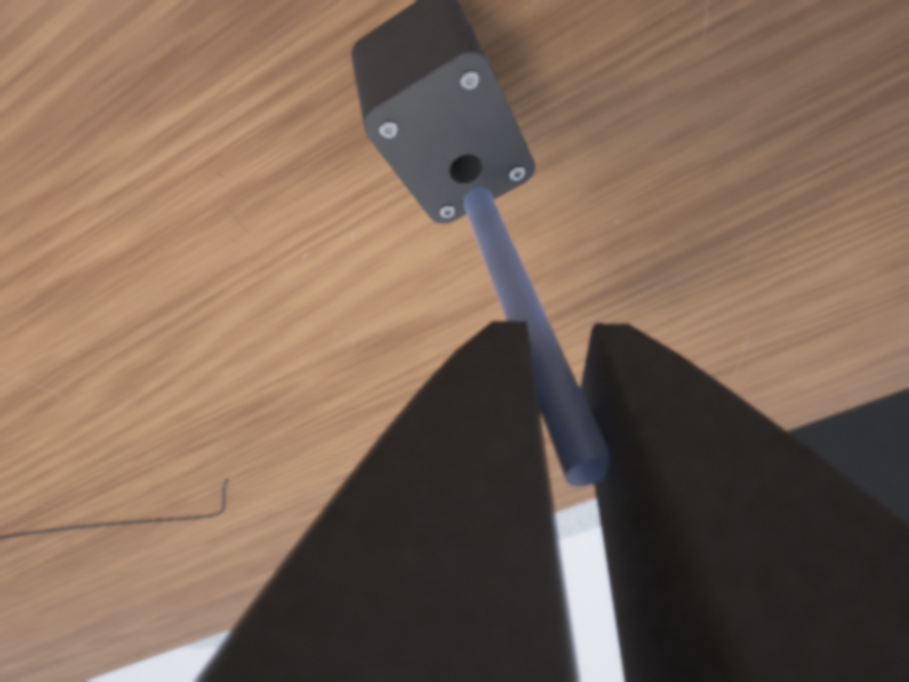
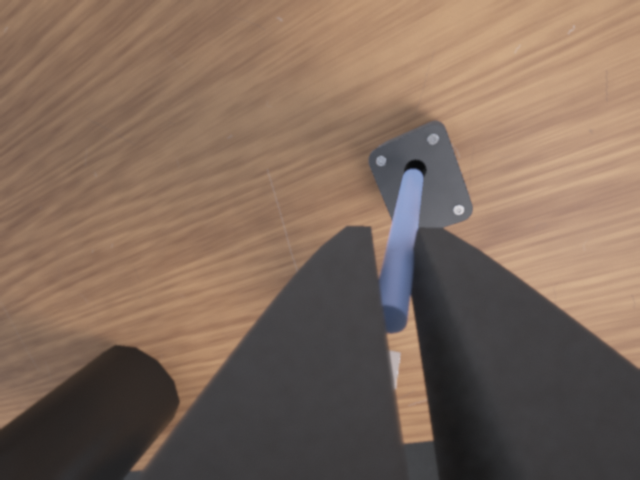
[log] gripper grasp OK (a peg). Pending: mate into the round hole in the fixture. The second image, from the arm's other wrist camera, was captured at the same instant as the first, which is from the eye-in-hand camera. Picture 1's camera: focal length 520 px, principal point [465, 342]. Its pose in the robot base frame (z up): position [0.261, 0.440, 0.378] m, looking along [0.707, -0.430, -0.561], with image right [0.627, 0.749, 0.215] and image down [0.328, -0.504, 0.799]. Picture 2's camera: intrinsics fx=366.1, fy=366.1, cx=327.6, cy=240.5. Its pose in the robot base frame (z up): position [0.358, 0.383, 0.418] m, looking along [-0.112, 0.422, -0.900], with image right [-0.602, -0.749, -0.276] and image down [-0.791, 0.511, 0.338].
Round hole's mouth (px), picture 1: [465, 169]
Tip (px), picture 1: [478, 201]
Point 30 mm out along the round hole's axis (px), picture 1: [493, 249]
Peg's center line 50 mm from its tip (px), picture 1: [535, 340]
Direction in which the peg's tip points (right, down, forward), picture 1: [-0.19, -0.69, 0.70]
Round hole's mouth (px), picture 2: [415, 170]
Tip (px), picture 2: [412, 178]
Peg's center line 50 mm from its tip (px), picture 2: [400, 248]
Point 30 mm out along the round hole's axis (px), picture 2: [409, 185]
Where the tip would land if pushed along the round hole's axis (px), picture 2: [415, 172]
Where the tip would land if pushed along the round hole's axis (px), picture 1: [465, 166]
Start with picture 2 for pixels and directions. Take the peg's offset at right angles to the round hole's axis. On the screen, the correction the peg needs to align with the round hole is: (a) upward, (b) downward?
(a) upward
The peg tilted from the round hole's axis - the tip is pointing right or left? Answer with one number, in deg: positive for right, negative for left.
-1
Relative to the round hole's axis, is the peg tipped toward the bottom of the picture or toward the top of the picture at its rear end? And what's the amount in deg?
Down, 10°
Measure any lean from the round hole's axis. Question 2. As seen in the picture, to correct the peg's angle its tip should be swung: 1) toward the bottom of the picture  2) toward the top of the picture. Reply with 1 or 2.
1
